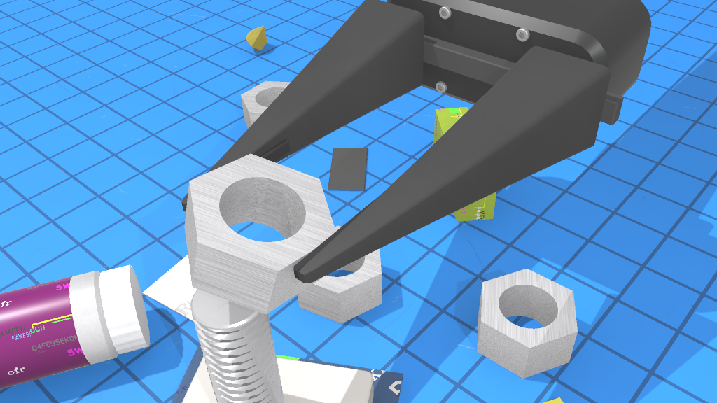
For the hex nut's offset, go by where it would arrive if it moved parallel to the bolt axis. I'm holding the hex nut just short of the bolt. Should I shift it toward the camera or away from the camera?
I should shift it toward the camera.
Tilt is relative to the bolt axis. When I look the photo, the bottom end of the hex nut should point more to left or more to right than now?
right
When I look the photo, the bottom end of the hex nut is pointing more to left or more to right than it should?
left
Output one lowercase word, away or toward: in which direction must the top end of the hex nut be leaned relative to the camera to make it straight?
away
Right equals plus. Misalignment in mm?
10.4 mm
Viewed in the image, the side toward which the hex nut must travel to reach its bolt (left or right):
Left
